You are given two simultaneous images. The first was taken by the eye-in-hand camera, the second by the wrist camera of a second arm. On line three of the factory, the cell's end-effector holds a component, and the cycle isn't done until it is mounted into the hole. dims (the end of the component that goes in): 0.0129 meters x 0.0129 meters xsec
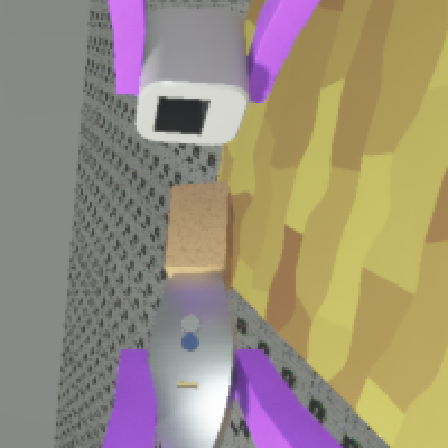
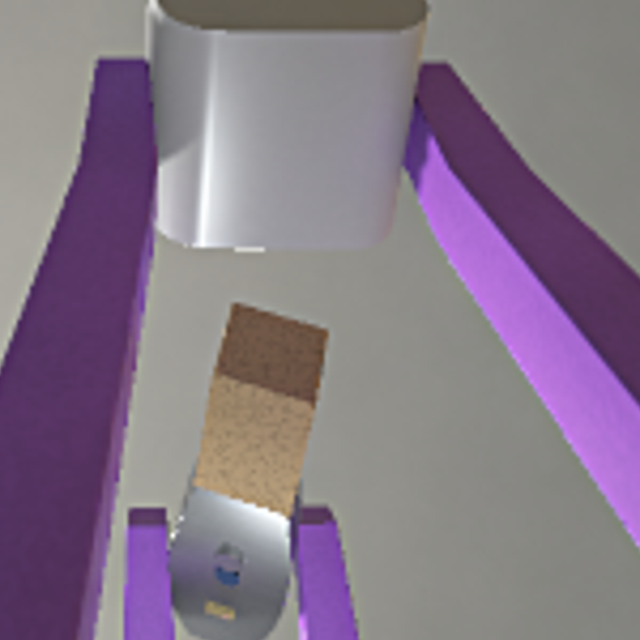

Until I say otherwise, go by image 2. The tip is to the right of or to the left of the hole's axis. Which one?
Right
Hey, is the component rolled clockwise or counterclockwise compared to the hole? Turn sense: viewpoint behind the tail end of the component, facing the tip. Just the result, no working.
Counterclockwise
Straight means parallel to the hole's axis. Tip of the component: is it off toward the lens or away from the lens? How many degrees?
Toward the lens, 2°
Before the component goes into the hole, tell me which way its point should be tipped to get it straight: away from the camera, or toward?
Away
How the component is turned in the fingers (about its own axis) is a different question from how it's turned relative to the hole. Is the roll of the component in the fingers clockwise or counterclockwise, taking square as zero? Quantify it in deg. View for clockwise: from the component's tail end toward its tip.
17 degrees counterclockwise
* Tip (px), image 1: (203, 198)
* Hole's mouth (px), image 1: (180, 116)
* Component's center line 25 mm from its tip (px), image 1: (198, 291)
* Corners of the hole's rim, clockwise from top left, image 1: (158, 96), (210, 99), (201, 135), (152, 131)
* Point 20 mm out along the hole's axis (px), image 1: (179, 176)
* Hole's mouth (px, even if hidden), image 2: (240, 187)
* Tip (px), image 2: (272, 350)
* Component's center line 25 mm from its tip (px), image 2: (247, 474)
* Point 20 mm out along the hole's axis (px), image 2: (229, 313)
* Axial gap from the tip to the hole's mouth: 26.1 mm
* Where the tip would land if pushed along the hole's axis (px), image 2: (290, 189)
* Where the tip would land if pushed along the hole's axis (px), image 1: (203, 117)
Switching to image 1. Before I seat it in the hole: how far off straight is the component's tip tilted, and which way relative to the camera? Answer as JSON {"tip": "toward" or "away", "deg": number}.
{"tip": "toward", "deg": 2}
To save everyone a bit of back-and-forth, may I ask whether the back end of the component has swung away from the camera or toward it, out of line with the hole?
Away
